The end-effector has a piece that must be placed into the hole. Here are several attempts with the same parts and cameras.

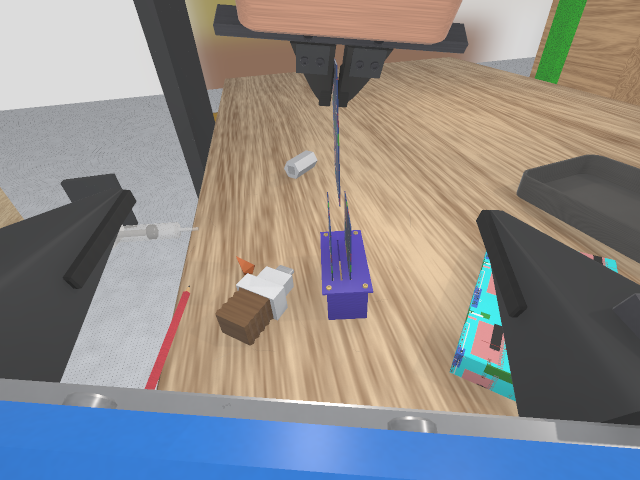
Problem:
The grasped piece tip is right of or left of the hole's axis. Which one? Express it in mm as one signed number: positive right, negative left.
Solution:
-0.1
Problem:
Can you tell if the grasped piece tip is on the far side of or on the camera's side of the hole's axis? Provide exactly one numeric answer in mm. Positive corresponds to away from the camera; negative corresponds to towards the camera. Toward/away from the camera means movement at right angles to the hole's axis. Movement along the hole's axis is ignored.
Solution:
0.2
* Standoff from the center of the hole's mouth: 68.8 mm

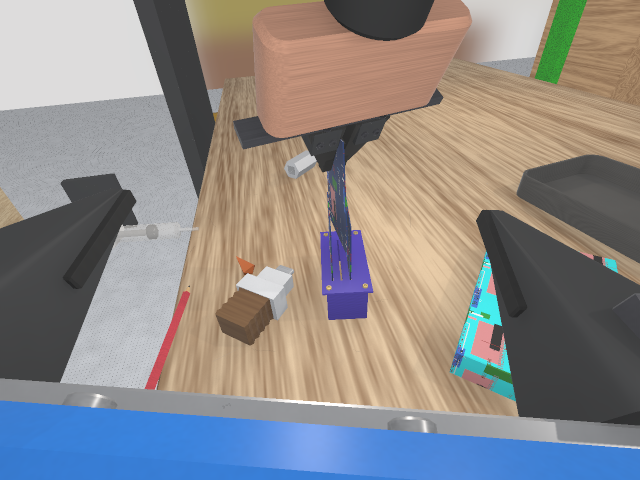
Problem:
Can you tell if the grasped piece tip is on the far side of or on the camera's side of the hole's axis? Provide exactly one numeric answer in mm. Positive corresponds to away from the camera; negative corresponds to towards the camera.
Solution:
-7.0
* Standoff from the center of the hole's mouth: 29.4 mm

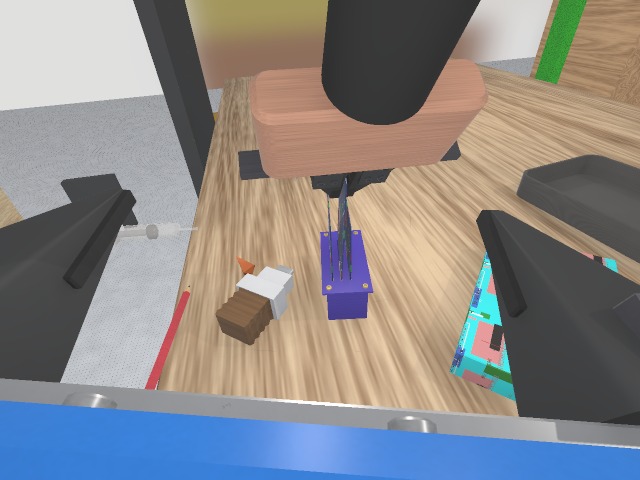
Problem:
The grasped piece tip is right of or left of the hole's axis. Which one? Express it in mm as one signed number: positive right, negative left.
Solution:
0.3
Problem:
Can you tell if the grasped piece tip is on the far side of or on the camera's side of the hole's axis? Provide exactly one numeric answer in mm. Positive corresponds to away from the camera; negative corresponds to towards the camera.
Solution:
-10.1
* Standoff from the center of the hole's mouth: 12.6 mm

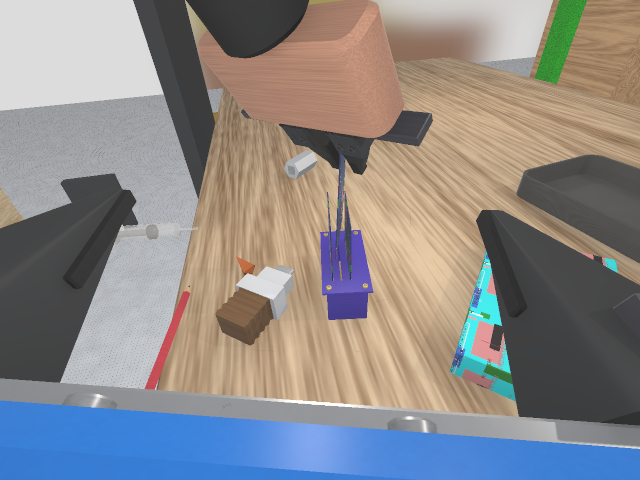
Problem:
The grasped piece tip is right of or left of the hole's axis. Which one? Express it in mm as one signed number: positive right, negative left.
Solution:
0.0
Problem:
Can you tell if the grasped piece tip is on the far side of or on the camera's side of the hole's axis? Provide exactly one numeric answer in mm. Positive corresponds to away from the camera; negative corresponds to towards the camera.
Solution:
-8.7
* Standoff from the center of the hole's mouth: 29.8 mm

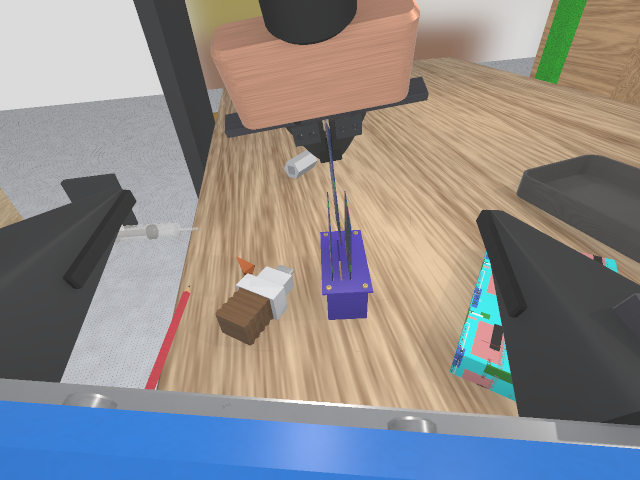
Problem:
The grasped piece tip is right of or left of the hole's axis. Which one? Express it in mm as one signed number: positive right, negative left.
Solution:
0.1
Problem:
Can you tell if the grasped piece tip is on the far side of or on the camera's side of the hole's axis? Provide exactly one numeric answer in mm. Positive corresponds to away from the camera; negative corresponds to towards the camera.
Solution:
2.8
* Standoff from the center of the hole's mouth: 27.8 mm

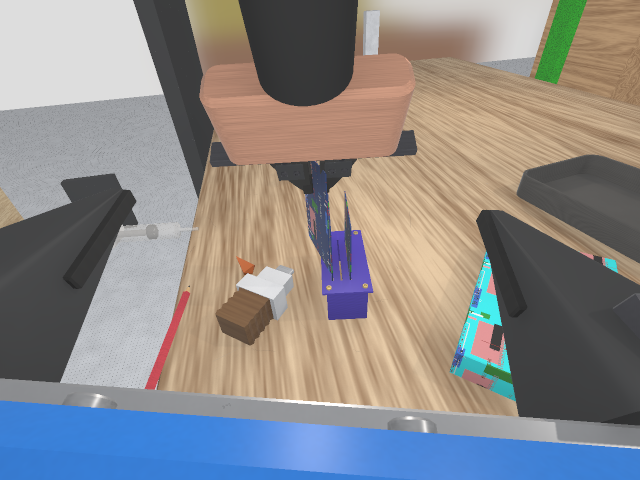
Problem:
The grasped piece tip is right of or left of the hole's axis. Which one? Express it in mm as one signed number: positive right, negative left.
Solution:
-17.3
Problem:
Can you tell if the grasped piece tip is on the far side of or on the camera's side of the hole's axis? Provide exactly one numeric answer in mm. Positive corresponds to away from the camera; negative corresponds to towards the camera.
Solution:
-1.0
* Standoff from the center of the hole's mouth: 8.3 mm

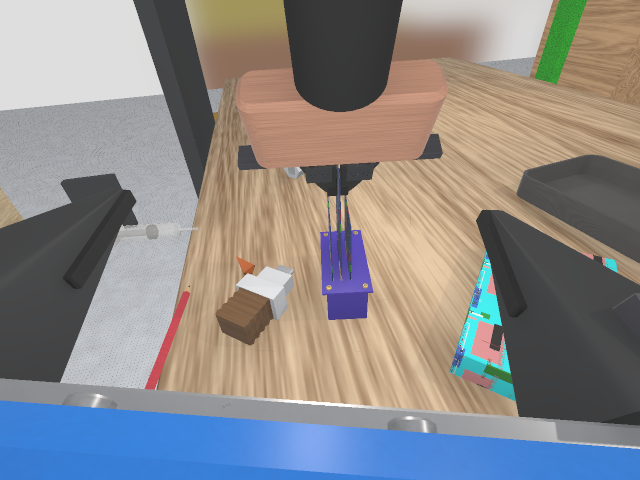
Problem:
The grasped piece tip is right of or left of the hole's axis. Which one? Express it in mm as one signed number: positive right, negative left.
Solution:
0.0
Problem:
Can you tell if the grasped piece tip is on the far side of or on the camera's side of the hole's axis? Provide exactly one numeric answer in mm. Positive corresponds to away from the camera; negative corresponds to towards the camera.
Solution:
0.0
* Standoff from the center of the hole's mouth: 4.8 mm

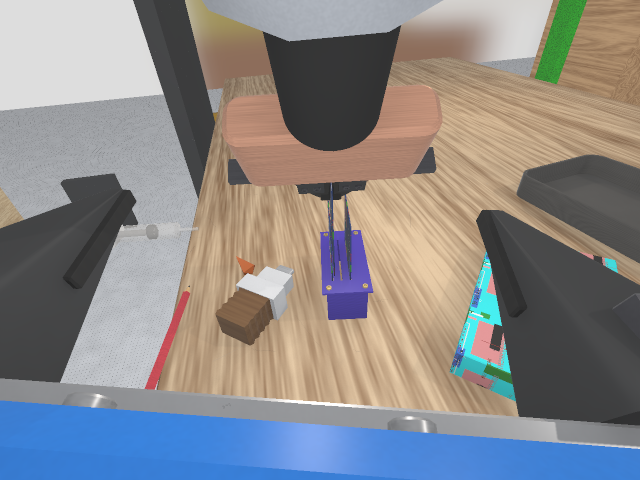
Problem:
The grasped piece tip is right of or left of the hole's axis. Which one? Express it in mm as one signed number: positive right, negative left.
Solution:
-5.6
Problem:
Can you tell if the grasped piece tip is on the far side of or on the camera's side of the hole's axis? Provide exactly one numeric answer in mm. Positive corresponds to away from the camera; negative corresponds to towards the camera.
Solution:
4.9
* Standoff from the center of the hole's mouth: 3.9 mm
